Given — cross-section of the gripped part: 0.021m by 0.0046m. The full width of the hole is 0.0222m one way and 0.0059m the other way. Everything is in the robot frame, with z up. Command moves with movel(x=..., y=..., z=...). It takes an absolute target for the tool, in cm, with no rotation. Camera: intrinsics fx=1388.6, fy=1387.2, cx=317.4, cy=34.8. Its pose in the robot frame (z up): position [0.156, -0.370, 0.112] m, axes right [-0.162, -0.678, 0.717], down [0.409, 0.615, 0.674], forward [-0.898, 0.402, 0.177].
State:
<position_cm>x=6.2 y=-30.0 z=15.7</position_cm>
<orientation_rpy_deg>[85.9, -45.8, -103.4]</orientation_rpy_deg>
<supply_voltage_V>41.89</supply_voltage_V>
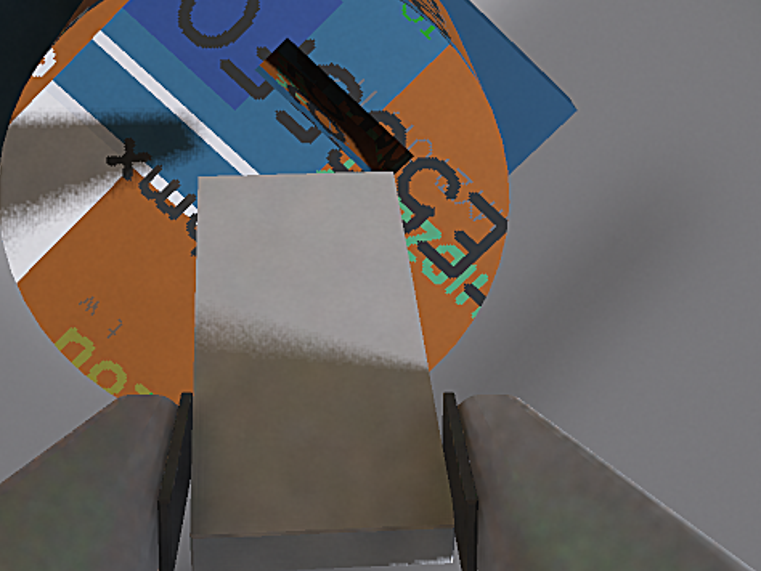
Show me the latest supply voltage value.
41.89 V
